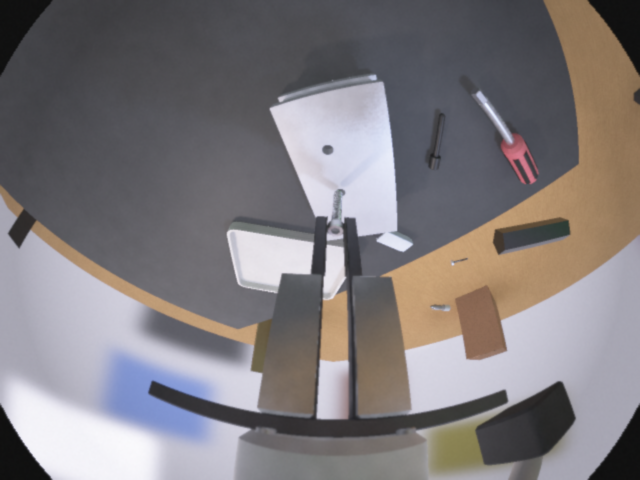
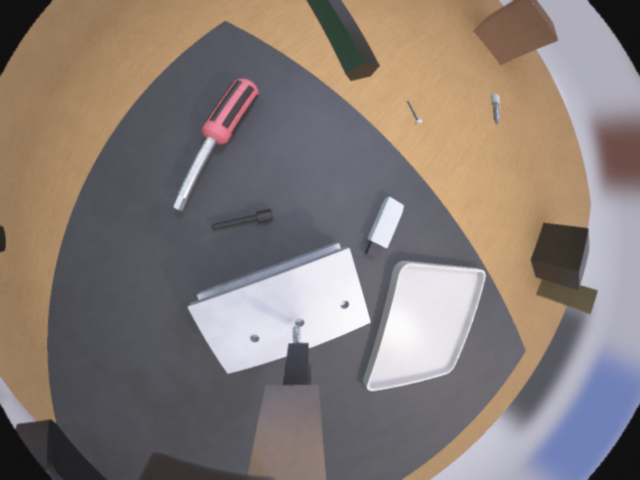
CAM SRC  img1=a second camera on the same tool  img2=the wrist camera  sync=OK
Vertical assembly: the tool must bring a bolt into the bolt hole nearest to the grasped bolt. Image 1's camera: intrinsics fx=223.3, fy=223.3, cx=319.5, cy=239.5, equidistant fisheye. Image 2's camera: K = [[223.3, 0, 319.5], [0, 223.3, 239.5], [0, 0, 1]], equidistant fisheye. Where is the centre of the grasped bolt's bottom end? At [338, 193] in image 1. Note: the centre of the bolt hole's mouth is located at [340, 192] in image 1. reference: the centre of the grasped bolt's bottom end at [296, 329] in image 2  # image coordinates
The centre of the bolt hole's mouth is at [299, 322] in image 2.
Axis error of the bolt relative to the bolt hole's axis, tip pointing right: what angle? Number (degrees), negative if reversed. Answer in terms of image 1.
2
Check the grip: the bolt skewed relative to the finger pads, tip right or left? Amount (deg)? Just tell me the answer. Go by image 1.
right, 3°
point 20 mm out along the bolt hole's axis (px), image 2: [304, 337]
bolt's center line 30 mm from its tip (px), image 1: [336, 222]
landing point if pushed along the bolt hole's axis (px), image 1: [338, 189]
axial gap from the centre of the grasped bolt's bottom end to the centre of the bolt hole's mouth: 0.50 cm
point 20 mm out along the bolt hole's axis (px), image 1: [340, 212]
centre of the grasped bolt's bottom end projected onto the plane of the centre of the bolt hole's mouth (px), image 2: [295, 325]
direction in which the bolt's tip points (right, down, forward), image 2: [-0.11, -0.19, 0.98]
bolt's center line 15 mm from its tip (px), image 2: [297, 341]
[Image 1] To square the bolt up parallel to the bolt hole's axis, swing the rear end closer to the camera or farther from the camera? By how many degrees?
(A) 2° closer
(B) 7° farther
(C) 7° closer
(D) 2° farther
B
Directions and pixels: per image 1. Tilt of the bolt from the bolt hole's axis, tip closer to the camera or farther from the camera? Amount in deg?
farther, 7°
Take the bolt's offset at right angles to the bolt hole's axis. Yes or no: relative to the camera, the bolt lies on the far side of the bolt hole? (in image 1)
No
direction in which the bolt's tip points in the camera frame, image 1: [0.10, -0.70, 0.71]
